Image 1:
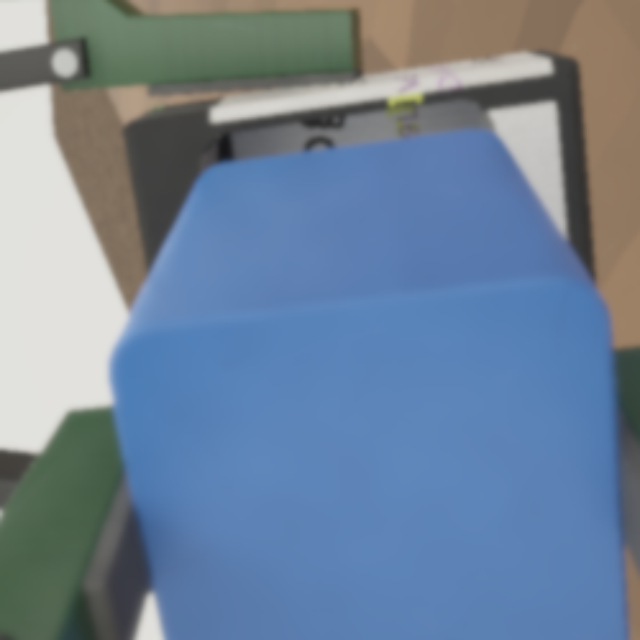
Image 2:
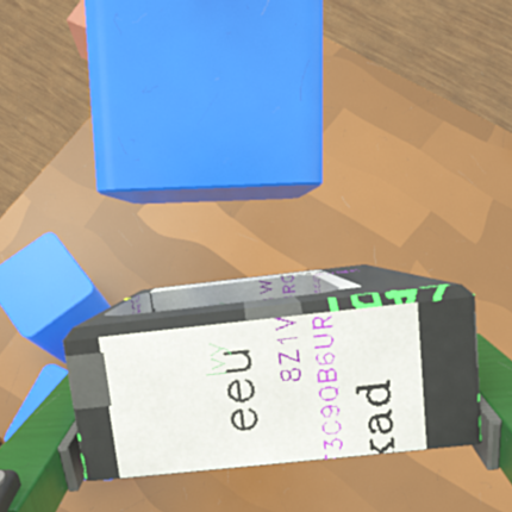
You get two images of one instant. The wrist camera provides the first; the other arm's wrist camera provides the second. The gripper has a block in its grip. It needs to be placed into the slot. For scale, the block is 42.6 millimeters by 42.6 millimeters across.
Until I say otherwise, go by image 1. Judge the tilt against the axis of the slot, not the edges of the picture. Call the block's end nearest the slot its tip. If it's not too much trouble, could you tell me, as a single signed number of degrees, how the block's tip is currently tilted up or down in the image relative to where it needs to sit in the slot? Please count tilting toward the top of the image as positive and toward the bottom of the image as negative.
+5°
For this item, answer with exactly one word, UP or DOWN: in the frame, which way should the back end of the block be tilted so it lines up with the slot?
UP
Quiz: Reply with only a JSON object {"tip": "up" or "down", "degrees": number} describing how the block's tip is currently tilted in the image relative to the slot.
{"tip": "up", "degrees": 5}
